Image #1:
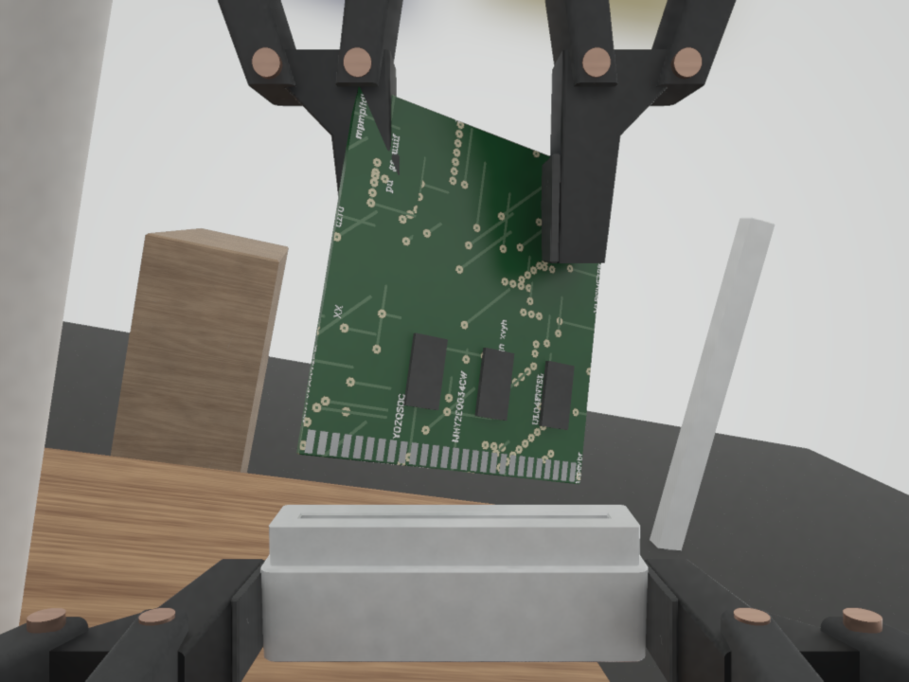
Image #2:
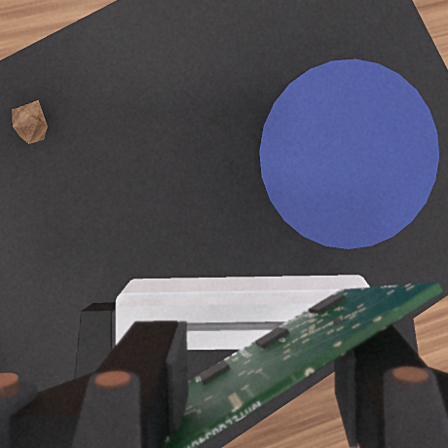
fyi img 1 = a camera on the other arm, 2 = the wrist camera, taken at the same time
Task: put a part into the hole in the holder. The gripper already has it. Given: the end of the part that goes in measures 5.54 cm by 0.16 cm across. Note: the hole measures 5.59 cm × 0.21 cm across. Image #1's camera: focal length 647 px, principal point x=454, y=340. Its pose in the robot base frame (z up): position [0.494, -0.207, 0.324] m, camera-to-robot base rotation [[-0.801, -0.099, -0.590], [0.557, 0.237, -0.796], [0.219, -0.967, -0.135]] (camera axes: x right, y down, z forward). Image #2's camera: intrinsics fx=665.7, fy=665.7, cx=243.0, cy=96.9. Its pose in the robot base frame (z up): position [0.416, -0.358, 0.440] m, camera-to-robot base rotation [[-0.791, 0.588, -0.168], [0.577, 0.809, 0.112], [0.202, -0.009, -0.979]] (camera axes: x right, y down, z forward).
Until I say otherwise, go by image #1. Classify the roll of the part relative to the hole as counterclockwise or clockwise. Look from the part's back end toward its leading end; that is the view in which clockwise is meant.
Counterclockwise
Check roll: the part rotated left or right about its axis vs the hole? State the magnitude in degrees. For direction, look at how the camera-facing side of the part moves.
Right, 27°
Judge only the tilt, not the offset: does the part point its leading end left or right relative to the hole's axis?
Left
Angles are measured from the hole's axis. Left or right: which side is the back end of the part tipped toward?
Right
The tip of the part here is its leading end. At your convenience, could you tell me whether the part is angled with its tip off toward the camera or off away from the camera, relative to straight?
Toward
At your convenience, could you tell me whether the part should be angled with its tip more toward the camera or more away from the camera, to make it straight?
Away
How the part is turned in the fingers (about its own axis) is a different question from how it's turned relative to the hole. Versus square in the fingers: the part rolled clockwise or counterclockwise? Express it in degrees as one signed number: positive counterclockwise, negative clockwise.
+28
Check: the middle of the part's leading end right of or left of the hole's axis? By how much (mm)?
Left, 0.3 mm
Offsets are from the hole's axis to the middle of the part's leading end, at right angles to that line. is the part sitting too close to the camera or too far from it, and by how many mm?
too close to the camera, 3.1 mm
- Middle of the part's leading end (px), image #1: x=452, y=470
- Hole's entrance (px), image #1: x=454, y=515
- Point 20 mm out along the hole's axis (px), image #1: x=454, y=407
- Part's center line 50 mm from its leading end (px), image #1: x=486, y=201
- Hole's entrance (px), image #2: x=245, y=326
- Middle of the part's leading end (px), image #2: x=243, y=351
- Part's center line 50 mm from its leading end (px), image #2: x=275, y=373
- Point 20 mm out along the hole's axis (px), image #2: x=243, y=353
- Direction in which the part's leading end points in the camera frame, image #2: [-0.10, 0.29, 0.95]
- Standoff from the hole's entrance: 9.3 mm
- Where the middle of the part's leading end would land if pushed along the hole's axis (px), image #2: x=244, y=339
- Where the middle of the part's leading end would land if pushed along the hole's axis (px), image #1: x=452, y=522
